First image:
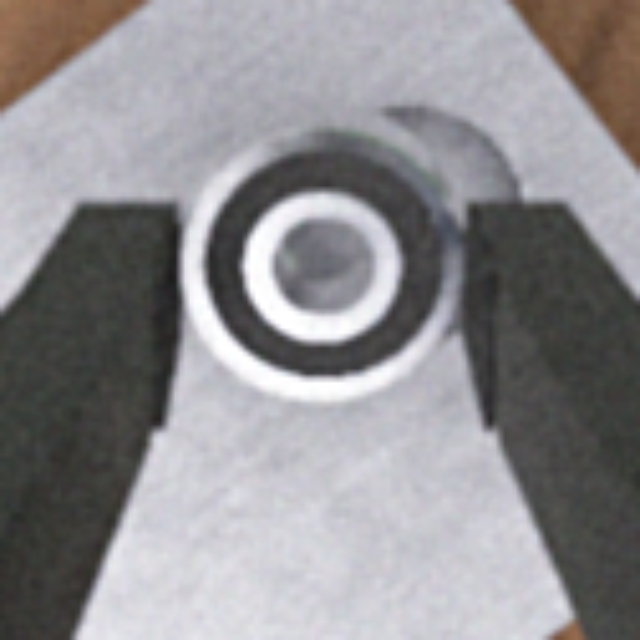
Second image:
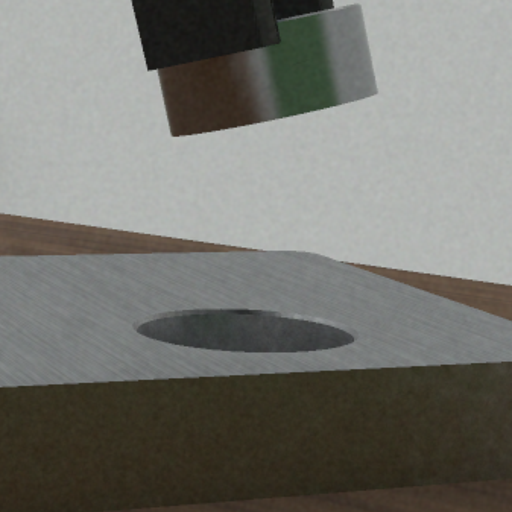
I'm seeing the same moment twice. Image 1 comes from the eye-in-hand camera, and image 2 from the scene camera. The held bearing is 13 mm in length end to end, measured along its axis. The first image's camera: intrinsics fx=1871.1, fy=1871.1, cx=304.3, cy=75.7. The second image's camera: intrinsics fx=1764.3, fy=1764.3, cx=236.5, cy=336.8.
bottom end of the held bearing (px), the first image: (321, 232)
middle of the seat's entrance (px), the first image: (407, 225)
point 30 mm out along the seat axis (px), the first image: (412, 236)
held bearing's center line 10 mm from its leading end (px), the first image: (322, 259)
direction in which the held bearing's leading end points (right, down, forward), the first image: [0.00, -0.20, 0.98]
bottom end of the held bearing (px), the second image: (274, 114)
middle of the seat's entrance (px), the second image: (245, 329)
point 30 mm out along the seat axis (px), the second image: (255, 110)
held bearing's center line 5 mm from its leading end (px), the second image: (267, 78)
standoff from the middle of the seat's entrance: 29.0 mm
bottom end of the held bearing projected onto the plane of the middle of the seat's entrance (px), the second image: (264, 317)
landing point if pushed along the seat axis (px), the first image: (328, 222)

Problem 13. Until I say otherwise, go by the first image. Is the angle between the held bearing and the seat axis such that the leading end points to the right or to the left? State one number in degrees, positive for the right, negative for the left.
-2

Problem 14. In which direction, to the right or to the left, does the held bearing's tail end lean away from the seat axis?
right

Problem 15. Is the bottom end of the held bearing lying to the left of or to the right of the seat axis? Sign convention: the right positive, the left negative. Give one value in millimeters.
-9.9

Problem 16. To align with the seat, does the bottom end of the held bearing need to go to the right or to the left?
right

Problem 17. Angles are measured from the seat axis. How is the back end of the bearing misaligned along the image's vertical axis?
Tilted down

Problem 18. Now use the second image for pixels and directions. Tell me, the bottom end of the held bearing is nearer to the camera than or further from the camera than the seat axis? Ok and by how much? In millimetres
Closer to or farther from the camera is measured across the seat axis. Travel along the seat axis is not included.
9.6 mm further
